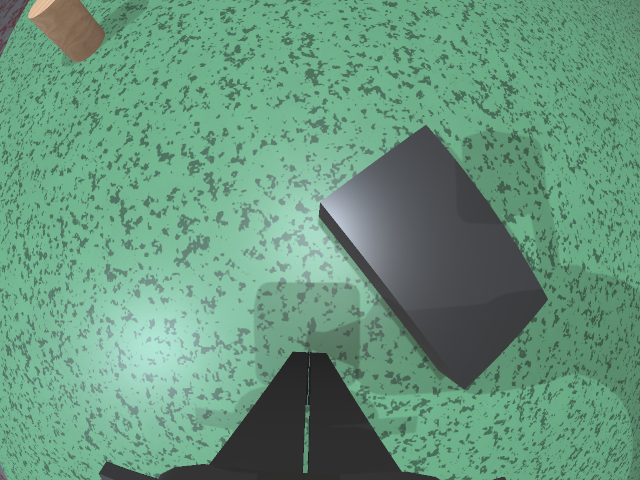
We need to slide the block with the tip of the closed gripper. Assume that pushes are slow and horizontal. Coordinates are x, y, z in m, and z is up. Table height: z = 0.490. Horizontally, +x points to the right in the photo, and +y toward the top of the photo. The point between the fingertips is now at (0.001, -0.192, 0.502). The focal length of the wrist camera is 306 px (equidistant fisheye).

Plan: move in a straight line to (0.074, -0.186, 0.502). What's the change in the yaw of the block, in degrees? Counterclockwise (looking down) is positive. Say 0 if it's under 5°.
22

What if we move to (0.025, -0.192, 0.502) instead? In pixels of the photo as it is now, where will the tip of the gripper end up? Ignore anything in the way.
(361, 355)

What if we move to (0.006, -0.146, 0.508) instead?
(321, 256)

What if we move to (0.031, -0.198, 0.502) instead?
(373, 367)

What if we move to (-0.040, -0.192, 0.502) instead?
(222, 353)
